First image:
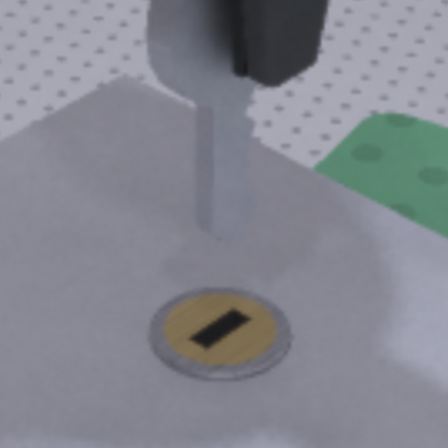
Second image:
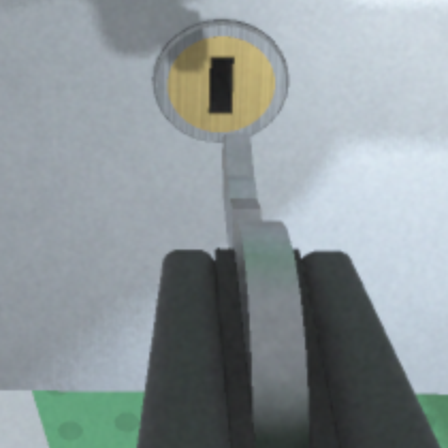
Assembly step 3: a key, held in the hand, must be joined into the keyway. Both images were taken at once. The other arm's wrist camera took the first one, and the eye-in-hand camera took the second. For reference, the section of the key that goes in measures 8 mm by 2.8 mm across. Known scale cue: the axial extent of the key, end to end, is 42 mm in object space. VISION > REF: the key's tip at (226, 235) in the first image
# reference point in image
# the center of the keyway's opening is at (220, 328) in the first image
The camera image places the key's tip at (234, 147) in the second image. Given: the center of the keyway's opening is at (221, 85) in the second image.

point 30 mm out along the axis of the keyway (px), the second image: (238, 238)
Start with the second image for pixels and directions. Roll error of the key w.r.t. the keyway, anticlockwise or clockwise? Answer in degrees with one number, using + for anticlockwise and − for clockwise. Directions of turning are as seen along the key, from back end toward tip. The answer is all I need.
0
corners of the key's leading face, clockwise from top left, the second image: (222, 138), (247, 138), (246, 157), (222, 156)
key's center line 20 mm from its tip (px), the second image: (250, 271)
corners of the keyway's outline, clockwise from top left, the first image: (187, 338), (233, 308), (252, 319), (206, 350)
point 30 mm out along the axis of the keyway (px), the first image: (223, 123)
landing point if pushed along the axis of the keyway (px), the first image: (224, 331)
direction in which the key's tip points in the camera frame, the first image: [0.00, 0.77, 0.64]
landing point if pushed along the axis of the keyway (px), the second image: (226, 84)
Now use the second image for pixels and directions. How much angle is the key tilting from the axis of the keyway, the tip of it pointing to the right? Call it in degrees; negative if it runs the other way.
0
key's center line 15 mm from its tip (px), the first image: (228, 129)
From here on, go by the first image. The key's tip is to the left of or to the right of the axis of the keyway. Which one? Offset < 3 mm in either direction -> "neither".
neither
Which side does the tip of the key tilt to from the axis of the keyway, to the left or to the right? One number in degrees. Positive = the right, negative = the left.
0
